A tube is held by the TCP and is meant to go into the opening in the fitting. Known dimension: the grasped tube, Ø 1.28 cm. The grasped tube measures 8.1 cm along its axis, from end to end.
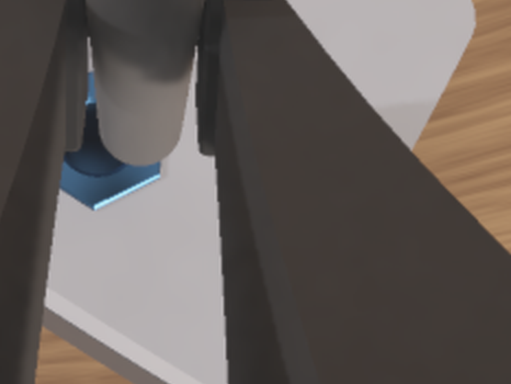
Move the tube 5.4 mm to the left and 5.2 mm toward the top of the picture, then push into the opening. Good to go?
Not yet. Swing the tube's tail end 4.1° to the right, pivoting on its tip. Then make that move, and push it straight in.

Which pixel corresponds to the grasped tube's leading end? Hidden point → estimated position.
(140, 125)

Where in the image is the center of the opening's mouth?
(97, 136)

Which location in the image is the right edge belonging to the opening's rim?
(134, 137)

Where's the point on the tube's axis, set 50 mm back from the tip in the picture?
(143, 25)

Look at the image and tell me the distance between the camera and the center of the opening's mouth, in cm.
21.5 cm

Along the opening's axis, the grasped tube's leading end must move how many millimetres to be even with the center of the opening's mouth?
Hard to tell from nearly end-on: about 10 to 32 mm. A side view would help.

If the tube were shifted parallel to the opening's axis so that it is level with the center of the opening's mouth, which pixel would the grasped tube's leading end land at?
(128, 165)

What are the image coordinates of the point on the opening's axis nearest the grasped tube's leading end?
(105, 92)
